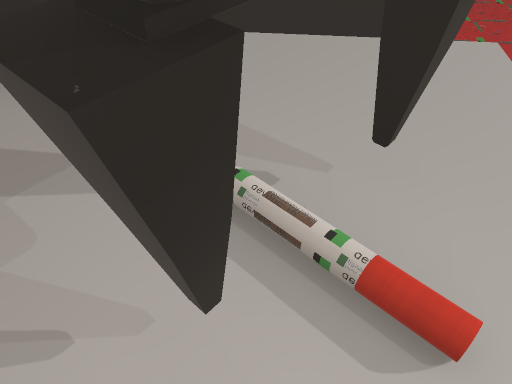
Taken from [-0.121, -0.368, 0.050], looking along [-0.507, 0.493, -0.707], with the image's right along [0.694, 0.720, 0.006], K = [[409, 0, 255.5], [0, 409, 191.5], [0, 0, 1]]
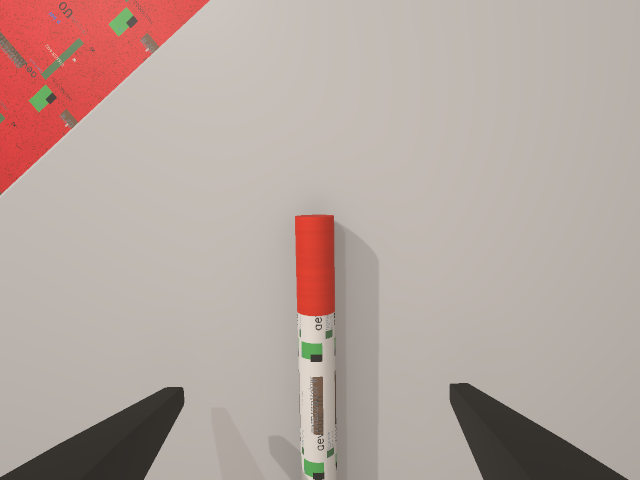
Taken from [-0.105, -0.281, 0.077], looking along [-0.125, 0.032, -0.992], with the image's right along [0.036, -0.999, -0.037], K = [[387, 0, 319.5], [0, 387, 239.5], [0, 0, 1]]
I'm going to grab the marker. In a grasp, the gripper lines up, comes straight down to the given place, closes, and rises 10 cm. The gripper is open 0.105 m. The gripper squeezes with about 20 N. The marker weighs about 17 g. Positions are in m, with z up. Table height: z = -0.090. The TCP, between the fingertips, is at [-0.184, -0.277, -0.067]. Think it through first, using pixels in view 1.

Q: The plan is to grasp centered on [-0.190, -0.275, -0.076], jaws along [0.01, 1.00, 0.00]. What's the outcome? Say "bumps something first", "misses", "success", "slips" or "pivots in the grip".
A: Open fingertips: [200, 288] and [374, 157]
Their height above the table: 0.014 m
Way in: clear.
The fingers overlap it by 0.002 m from their tips.
They meet a corner or a slope.
That's too steep for friction to hold.
Answer: slips
